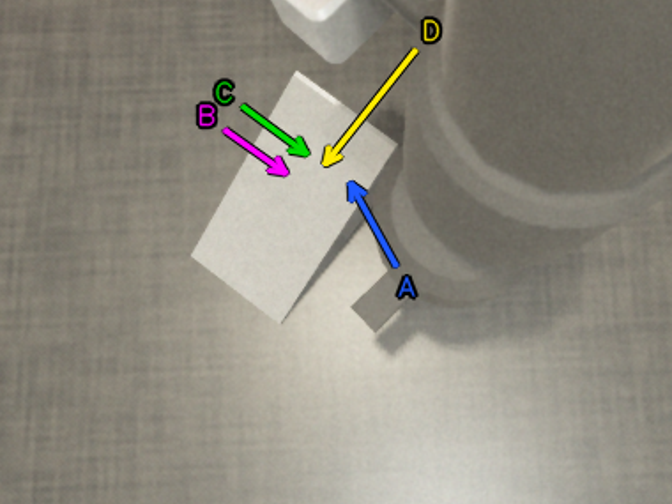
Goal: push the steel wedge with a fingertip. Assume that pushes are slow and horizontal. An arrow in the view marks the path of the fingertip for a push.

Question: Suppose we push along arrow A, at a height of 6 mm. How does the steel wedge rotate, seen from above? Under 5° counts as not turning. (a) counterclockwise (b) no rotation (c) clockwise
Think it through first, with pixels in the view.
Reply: The push goes from (395, 265) to (351, 184).
In the view, it goes mostly up.
The center of mass is at (308, 185). Projected to the push's height, it's at (311, 191).
The push's line passes right of the center of mass.
Pushing up, right of the center of mass, turns it counterclockwise.
Answer: a
